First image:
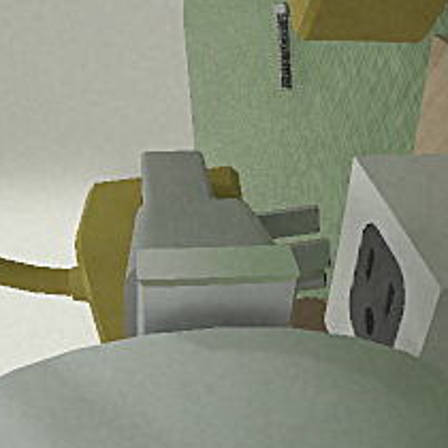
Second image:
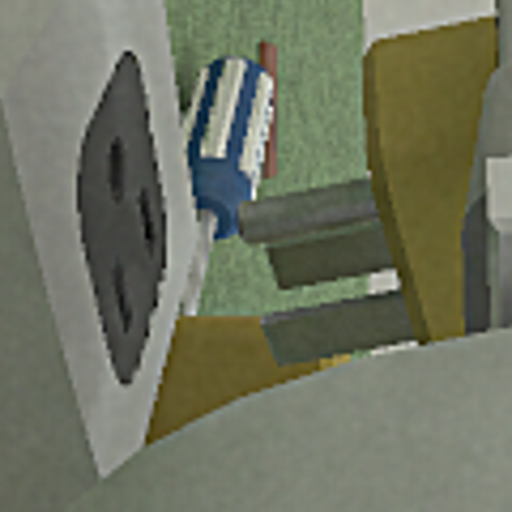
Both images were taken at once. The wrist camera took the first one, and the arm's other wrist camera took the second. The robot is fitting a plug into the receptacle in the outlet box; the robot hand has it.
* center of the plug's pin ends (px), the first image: [324, 255]
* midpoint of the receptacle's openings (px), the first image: [374, 300]
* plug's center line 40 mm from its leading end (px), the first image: [136, 277]
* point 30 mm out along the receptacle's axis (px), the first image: [238, 309]
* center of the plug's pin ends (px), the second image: [256, 267]
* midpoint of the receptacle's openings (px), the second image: [127, 217]
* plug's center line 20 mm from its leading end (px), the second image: [439, 231]
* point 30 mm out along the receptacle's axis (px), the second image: [423, 218]
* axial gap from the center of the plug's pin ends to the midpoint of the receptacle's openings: 12 mm
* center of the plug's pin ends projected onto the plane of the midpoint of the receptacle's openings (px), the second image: [151, 265]
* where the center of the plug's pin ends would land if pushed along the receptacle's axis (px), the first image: [375, 252]
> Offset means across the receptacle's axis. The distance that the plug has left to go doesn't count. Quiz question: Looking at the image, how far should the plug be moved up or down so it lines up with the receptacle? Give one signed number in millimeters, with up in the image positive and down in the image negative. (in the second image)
+5 mm
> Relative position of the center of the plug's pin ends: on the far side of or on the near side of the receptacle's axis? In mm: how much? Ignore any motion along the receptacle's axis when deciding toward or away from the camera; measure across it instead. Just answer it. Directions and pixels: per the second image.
far side, 10 mm
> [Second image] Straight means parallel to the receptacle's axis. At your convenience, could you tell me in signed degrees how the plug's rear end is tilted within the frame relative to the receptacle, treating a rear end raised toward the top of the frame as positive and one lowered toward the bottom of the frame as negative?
+11°
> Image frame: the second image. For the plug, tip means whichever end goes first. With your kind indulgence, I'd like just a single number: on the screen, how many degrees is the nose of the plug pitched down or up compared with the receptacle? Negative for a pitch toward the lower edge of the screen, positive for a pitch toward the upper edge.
-11°
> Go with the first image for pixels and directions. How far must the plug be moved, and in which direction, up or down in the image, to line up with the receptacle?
11 mm down
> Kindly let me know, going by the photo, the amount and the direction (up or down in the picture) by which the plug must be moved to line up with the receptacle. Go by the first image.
Down, 11 mm
